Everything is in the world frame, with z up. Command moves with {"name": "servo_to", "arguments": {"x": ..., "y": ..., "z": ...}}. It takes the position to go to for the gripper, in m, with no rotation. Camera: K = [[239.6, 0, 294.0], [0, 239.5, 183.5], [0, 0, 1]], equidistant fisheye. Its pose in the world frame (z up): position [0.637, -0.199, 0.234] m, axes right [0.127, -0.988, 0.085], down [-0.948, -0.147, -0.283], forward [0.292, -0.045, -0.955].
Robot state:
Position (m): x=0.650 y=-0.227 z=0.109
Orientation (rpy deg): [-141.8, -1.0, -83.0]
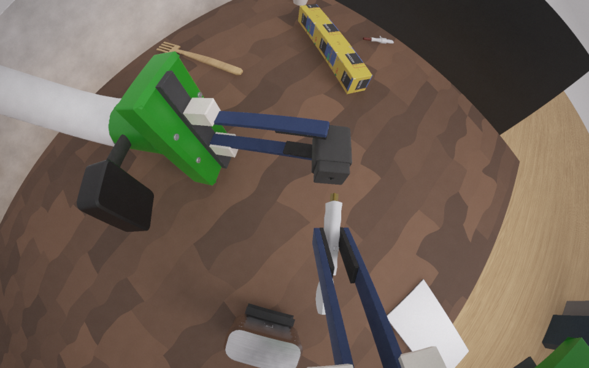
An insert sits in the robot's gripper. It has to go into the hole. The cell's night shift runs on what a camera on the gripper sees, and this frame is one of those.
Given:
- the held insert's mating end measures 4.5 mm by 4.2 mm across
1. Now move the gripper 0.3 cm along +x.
{"name": "servo_to", "arguments": {"x": 0.653, "y": -0.227, "z": 0.109}}
